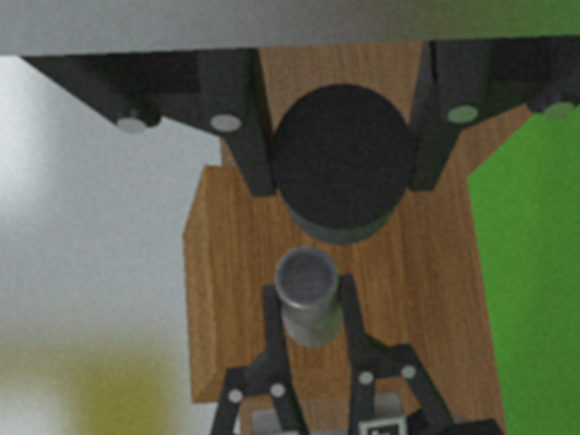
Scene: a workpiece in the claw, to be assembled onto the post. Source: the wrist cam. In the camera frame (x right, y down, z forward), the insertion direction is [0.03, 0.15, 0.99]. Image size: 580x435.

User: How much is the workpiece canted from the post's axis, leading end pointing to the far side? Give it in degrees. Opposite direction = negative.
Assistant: 12
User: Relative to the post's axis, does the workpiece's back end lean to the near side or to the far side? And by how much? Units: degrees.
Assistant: near side, 12 degrees
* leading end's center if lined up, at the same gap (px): (293, 202)
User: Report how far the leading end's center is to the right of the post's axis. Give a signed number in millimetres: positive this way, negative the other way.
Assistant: 11.3
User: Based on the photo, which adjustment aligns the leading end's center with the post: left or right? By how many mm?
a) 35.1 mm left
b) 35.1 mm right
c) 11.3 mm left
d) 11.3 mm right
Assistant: c
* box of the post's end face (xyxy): [275, 246, 337, 306]
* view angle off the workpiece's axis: 10 degrees
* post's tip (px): (306, 276)
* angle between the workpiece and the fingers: 16 degrees
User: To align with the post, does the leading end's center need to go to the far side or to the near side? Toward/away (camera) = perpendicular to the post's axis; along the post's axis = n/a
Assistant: near side
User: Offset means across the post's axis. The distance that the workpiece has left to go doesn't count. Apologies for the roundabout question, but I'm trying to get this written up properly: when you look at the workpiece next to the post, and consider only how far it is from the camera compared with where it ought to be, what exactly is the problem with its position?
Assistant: It's too far from the camera
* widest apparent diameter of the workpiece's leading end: 118 px
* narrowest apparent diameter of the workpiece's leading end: 115 px
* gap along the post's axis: 64.4 mm
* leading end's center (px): (340, 186)
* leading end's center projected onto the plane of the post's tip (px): (340, 264)
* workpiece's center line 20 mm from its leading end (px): (341, 169)
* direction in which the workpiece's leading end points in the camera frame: [0.02, -0.07, 1.00]
